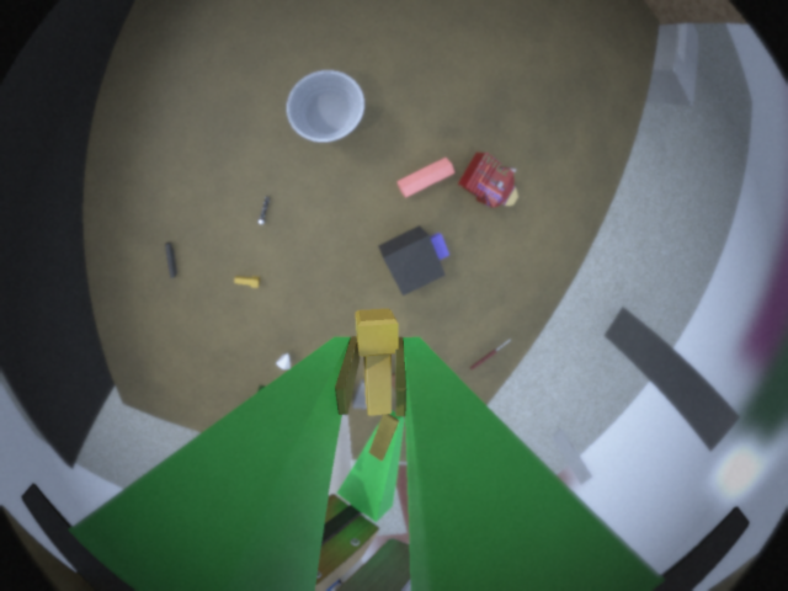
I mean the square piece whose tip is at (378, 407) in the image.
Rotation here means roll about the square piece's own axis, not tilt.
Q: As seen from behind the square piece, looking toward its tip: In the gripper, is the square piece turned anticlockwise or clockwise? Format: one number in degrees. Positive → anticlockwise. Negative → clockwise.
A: +11

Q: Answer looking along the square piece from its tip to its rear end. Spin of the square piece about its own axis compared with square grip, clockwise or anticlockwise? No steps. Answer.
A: Clockwise
